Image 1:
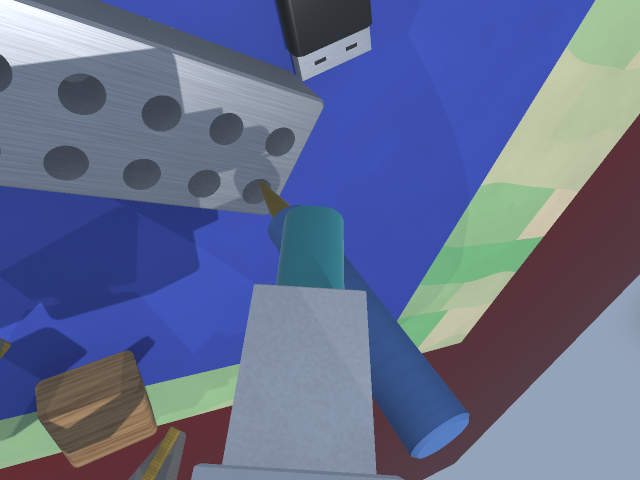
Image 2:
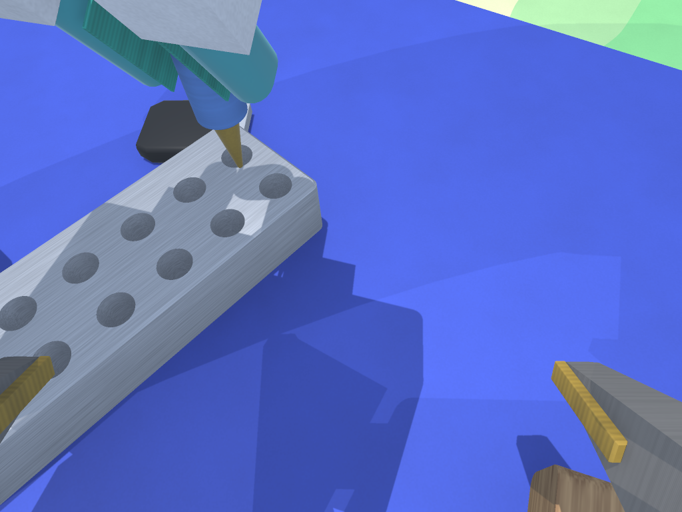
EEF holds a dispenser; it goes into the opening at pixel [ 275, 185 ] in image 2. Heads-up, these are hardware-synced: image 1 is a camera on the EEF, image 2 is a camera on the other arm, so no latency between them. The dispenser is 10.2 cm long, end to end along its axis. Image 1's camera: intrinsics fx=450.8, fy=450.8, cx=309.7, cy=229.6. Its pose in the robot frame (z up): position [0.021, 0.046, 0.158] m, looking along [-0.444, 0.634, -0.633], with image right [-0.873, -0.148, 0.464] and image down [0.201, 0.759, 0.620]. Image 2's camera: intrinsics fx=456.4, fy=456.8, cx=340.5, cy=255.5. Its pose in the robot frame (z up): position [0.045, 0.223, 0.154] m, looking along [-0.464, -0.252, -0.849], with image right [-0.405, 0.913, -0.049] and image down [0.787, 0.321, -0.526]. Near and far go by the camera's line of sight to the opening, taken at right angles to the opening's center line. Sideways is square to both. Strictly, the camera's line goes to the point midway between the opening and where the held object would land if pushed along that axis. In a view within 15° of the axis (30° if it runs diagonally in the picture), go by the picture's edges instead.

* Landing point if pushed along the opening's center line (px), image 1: (251, 170)
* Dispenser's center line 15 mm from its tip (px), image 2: (229, 133)
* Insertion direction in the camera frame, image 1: [-0.46, -0.62, 0.63]
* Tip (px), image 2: (240, 165)

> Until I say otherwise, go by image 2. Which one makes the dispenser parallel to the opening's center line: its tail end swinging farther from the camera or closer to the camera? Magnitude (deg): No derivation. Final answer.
0°

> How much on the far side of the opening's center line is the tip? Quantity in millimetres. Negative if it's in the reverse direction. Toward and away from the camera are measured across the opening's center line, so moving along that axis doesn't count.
4.8

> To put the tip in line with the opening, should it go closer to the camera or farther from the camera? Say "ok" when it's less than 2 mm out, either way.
Closer
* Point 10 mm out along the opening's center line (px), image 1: (267, 206)
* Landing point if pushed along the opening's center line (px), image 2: (246, 183)
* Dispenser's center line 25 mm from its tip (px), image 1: (291, 226)
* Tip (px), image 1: (261, 184)
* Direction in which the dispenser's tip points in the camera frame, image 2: [0.05, 0.53, 0.85]
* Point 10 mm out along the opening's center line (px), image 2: (270, 166)
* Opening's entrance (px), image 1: (256, 191)
